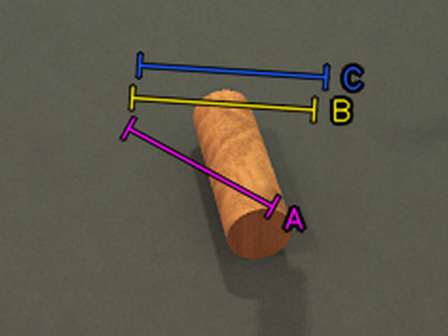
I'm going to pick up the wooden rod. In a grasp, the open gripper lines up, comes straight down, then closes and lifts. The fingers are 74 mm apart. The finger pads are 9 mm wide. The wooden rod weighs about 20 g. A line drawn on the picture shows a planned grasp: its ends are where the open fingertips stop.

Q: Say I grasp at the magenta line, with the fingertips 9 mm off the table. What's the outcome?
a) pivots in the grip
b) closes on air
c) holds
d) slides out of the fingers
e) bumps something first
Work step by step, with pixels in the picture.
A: Open fingertips: [128, 128] and [272, 206]
Way in: a finger hits the wooden rod at [266, 187].
Answer: e
